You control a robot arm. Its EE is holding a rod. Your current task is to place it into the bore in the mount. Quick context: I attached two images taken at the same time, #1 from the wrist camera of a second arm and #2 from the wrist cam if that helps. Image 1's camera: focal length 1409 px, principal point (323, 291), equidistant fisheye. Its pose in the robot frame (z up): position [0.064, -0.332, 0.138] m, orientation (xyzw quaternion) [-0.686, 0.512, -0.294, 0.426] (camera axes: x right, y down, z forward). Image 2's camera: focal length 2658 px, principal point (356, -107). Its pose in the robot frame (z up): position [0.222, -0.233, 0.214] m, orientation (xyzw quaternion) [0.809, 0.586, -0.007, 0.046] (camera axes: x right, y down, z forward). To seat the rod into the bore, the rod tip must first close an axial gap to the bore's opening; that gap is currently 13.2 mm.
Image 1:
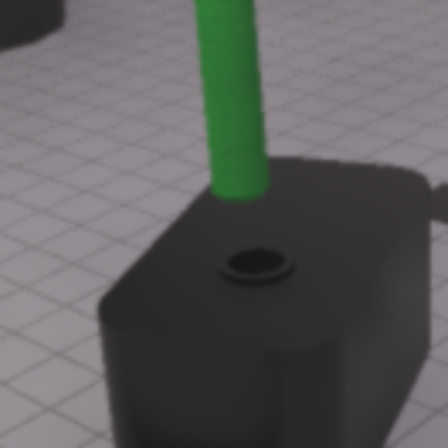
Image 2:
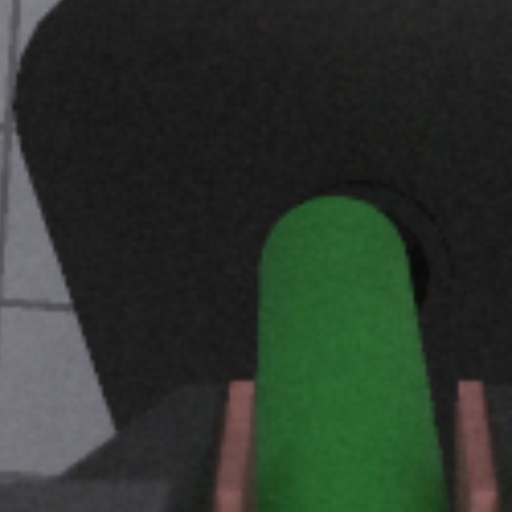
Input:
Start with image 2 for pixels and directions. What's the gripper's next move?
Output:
Tilt the rod's back end 5.3° left and 3.9° up in the image, pivoting on its leading end. Move the rod 0.8 mm right and 3.6 mm down in the image. Then guide it straight in.
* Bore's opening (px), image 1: (256, 261)
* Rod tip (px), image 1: (241, 195)
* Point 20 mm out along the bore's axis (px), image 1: (249, 147)
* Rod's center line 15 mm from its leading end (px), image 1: (233, 103)
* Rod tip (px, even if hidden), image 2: (333, 262)
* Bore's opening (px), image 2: (359, 275)
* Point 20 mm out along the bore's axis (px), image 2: (338, 344)
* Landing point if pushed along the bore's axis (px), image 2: (347, 222)
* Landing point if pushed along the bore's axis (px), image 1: (246, 270)
